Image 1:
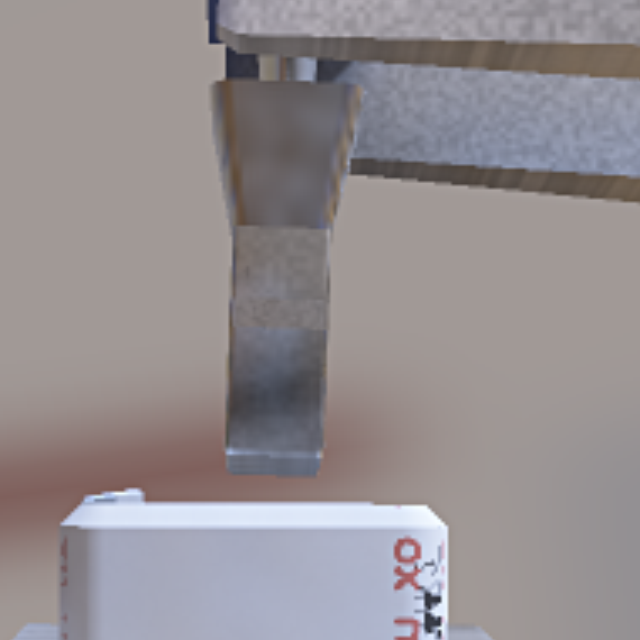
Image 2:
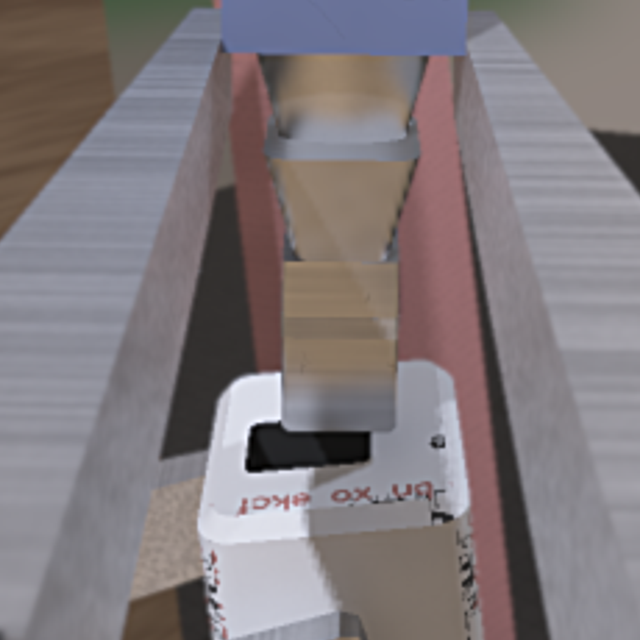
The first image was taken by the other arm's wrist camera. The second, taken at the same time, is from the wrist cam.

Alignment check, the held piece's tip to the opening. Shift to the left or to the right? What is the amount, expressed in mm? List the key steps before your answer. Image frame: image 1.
Tip at [273, 466], opening at [273, 505]
Gap along the axis ≈ 3.6 mm
Pushed straight in, it lands at [272, 505]
Its miss has a component of 0.5 px to the left
Scale that way ≈ 11.19 px/mm
Offset = 0.5 / 11.19 = 0.0 mm
Answer: 0.0 mm
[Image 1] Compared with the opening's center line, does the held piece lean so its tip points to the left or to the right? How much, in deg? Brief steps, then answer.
Tip at [273, 466]
30 mm back along its center line: [284, 145]
If it were straight, that would be at [274, 133]
The difference has a component of 10.6 px to the right
At about 10.95 px/mm, that's 10.6 / 10.95 = 1.0 mm
Its back end leans asin(1.0 / 30) = 2° that way, so its tip points to the left
Answer: 2° left
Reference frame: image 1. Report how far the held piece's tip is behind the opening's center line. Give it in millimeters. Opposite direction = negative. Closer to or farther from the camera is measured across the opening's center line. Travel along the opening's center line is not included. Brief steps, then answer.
Image 1: tip at [273, 466], opening at [273, 505]
Image 2: tip at [339, 410], opening at [308, 442]
Let g be the gap along the axis, d the offset away from image 1's camera, and s the offset to the right in image 1
s ≈ 0.0 mm
In image 1 it looks 3.6 mm out along the axis: 1.0 g - 0.01 d = 3.6
In image 2 it looks 3.8 mm across the axis (right is positive): 0.99 d - 0.11 s = 3.8
Solving: g = 3.6 mm, d = 3.8 mm
Answer: +3.8
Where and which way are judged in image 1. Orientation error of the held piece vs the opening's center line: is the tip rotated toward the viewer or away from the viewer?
toward
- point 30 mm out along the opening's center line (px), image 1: [274, 164]
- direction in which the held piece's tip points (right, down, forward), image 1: [-0.04, 0.99, -0.11]
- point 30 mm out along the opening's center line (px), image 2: [278, 193]
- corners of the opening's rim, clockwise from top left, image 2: [250, 423], [370, 412], [371, 462], [243, 474]
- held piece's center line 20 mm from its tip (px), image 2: [341, 246]
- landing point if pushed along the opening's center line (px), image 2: [342, 439]
